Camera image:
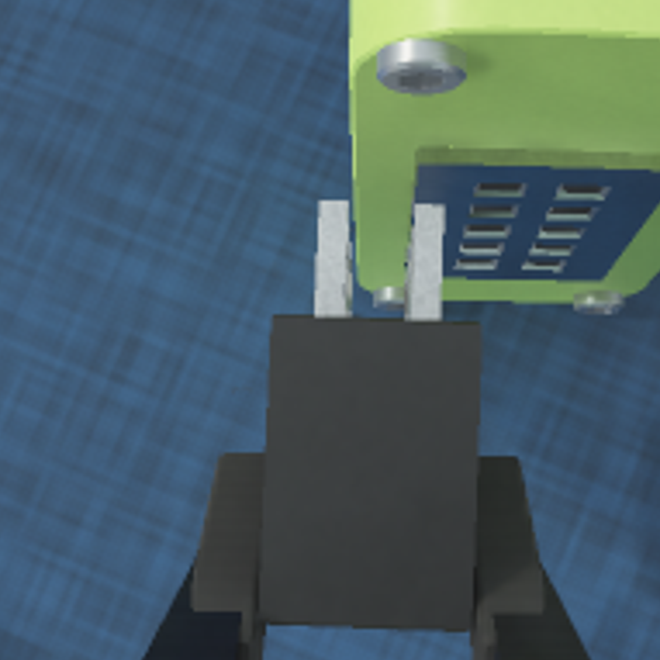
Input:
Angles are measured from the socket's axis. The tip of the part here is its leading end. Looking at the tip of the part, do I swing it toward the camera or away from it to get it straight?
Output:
Away
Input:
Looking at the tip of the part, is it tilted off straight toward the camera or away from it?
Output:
Toward
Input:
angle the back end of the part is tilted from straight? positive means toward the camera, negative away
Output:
-1.5°
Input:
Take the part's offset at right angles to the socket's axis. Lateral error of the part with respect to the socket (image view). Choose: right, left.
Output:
Left
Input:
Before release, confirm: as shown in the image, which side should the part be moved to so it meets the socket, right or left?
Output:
Right
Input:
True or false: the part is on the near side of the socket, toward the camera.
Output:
True
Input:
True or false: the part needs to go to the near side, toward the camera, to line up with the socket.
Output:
False
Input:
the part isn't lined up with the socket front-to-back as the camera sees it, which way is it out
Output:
forward, toward the camera
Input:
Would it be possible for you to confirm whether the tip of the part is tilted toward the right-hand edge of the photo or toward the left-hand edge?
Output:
It is tilted toward the right-hand edge.
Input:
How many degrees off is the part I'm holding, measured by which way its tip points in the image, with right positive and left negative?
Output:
1.9°
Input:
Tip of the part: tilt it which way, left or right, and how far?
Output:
1.9° to the left
